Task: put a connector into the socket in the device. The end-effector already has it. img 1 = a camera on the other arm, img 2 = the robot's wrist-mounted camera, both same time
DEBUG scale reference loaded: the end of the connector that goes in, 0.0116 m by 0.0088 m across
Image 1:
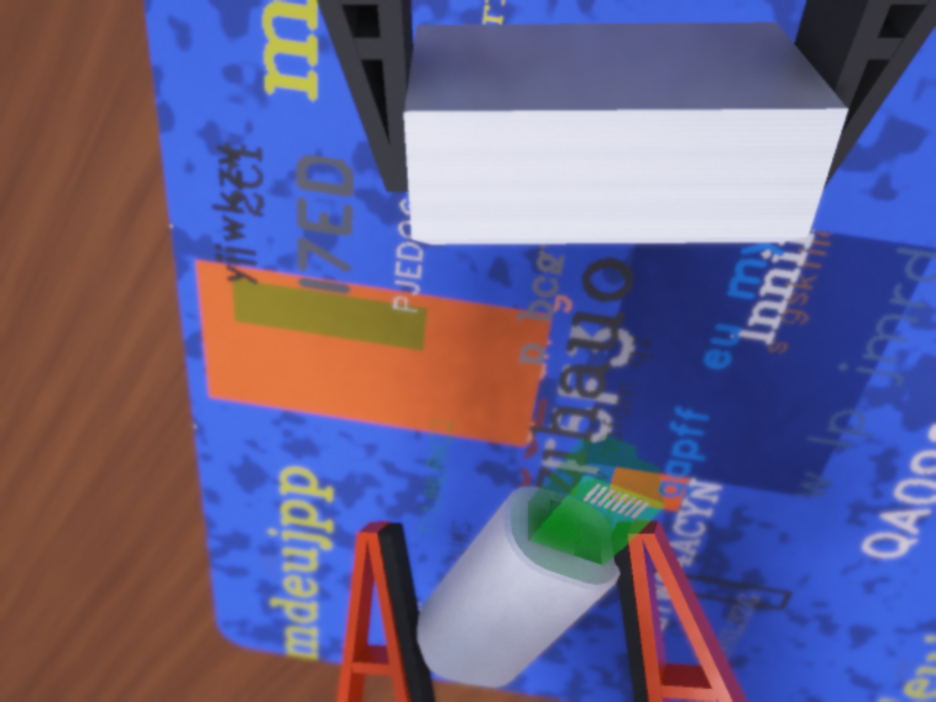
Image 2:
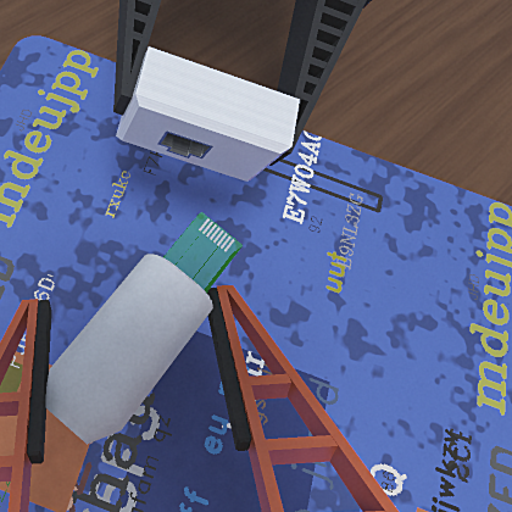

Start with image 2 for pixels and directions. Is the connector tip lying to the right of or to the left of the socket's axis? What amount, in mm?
right, 12.3 mm
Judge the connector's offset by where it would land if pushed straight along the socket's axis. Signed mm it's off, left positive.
-12.3 mm
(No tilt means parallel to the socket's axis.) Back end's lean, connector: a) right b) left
b
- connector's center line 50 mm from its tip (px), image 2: [72, 414]
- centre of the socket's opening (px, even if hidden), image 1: [567, 191]
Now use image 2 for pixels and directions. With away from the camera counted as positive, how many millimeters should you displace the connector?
16.4 mm
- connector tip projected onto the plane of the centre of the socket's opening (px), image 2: [239, 121]
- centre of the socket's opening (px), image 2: [184, 145]
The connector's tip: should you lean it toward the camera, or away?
toward
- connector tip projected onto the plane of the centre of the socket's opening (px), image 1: [657, 285]
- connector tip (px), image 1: [623, 470]
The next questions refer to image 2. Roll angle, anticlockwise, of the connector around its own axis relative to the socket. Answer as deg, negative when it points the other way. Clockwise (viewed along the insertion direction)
4
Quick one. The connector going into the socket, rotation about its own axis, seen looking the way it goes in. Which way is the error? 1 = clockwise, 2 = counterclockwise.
2
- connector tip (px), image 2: [217, 232]
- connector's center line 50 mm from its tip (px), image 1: [460, 648]
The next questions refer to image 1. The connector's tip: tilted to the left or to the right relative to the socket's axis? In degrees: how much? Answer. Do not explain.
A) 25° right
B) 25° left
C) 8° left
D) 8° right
A
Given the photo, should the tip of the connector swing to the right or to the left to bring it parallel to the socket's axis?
left
